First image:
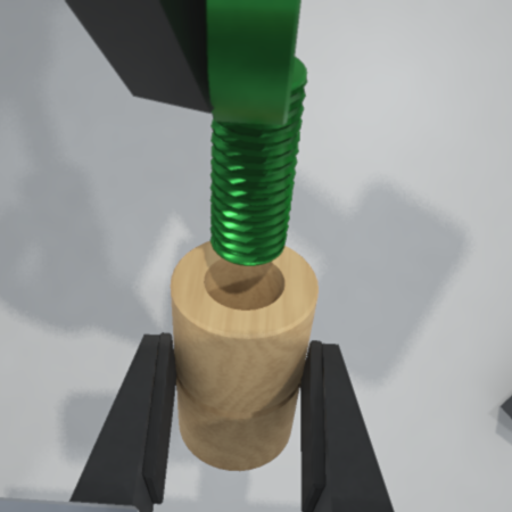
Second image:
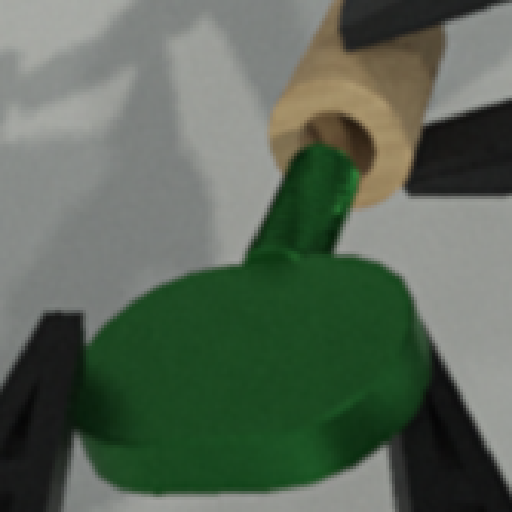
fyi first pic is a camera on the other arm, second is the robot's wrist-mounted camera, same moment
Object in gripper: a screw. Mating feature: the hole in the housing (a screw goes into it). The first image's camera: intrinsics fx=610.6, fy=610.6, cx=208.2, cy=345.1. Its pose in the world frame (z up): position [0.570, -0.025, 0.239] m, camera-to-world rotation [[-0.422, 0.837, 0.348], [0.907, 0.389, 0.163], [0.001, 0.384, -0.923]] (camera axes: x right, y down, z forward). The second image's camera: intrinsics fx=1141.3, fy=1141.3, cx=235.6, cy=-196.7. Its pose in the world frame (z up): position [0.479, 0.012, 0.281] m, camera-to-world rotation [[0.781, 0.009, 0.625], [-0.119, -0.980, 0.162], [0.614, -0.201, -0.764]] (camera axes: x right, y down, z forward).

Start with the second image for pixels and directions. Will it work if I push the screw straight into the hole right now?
Yes. It's lined up and straight, so push it straight in.
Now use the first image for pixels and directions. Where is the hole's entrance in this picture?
(244, 281)
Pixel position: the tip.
(248, 242)
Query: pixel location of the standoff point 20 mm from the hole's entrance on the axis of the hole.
(252, 151)
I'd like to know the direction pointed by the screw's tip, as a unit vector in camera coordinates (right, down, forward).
[0.00, 0.65, 0.76]
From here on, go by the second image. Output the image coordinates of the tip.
(324, 173)
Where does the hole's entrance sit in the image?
(336, 147)
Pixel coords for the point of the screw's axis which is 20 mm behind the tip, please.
(284, 269)
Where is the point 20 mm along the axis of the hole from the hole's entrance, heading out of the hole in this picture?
(299, 234)
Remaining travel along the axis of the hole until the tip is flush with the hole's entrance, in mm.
6.8 mm
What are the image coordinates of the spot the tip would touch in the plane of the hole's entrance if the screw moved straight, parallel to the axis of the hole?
(336, 146)
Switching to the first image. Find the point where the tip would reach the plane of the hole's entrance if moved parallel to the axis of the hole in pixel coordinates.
(245, 281)
